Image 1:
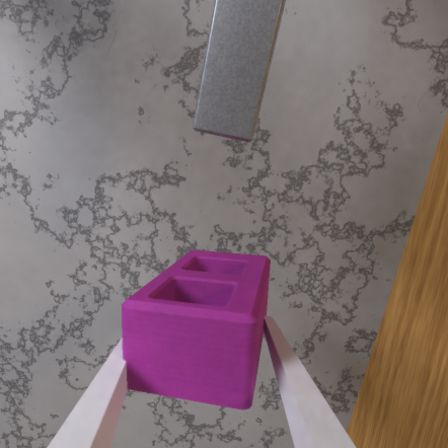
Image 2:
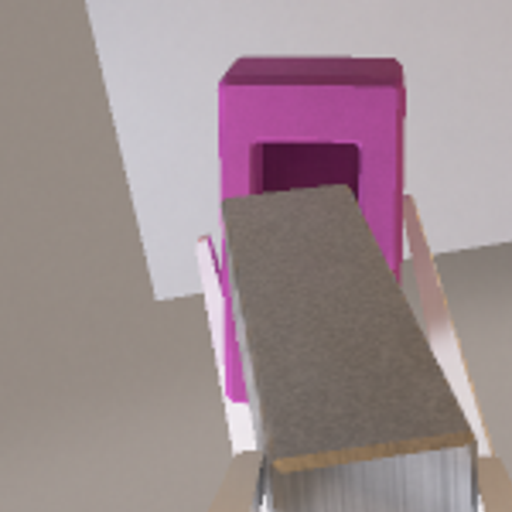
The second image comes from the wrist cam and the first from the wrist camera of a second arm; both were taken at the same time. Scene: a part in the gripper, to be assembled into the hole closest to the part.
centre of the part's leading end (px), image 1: [224, 136]
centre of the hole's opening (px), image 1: [216, 264]
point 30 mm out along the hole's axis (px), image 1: [219, 198]
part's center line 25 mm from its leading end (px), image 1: [237, 74]
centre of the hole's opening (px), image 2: [306, 194]
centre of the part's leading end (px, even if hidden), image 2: [290, 248]
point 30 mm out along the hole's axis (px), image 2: [298, 231]
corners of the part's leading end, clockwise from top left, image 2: [226, 201], [343, 187], [350, 293], [238, 308]
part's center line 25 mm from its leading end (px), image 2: [307, 302]
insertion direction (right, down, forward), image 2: [0.03, -0.30, 0.95]
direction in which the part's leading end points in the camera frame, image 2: [-0.16, -0.36, 0.92]
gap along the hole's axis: 56 mm
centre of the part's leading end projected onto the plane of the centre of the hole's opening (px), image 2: [306, 176]
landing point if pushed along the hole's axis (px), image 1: [218, 262]
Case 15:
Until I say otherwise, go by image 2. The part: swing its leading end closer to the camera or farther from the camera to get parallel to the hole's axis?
farther
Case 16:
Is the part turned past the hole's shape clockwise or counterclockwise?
counterclockwise
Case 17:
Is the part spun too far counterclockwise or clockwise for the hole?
Counterclockwise
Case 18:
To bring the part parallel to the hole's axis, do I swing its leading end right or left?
right
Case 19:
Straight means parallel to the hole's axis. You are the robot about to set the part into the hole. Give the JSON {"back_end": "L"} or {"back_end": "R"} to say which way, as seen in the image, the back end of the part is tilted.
{"back_end": "R"}
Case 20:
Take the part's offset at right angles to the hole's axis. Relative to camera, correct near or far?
Far
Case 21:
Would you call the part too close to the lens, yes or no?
Yes
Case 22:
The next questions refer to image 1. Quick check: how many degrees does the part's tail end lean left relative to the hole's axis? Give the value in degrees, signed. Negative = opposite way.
-10
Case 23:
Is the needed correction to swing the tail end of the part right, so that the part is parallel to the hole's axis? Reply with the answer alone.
no
